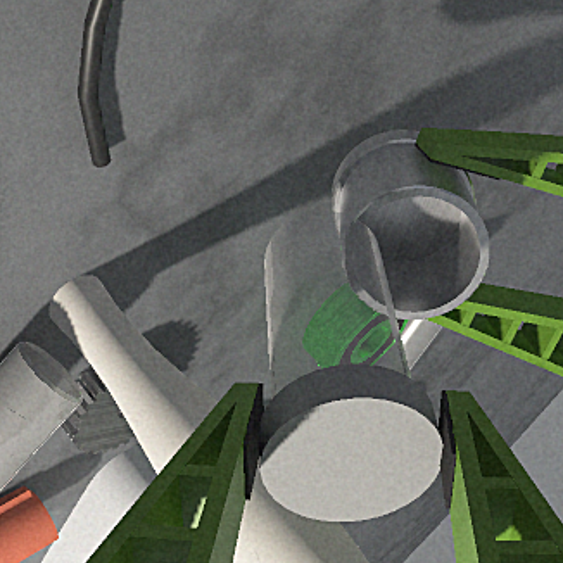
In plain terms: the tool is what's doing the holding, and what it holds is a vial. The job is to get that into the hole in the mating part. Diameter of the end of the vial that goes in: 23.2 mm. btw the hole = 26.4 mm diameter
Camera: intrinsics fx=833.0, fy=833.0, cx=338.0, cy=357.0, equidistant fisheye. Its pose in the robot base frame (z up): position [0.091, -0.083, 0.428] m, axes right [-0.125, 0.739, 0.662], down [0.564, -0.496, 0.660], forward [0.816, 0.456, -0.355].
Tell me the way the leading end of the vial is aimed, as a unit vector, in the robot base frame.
[0.26, 0.59, -0.76]

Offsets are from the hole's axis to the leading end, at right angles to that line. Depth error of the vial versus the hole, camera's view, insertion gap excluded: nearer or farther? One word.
nearer

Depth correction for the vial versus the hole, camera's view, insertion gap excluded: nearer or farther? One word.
farther

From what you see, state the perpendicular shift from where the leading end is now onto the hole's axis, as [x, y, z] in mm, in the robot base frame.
[-1.6, 14.6, 12.7]

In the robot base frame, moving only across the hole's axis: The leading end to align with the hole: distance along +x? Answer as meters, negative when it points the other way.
-0.002

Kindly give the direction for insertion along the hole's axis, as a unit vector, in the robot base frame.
[0.39, 0.63, -0.67]

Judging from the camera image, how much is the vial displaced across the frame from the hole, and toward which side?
19 mm toward the left

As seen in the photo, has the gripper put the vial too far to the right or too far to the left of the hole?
It has put it too far to the left.

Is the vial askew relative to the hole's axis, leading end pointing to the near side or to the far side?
near side

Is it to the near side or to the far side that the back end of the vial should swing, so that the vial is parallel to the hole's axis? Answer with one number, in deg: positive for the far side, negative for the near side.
-8.8

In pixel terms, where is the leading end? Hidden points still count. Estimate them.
[322, 257]

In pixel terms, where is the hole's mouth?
[416, 256]

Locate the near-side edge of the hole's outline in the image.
[410, 196]

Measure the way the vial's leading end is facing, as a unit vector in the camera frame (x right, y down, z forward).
[-0.10, -0.65, 0.75]

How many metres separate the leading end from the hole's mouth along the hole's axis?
0.002 m

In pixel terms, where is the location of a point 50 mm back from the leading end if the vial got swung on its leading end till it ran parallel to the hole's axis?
[326, 404]

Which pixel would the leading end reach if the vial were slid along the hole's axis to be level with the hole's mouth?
[321, 254]

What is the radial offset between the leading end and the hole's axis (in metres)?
0.019 m
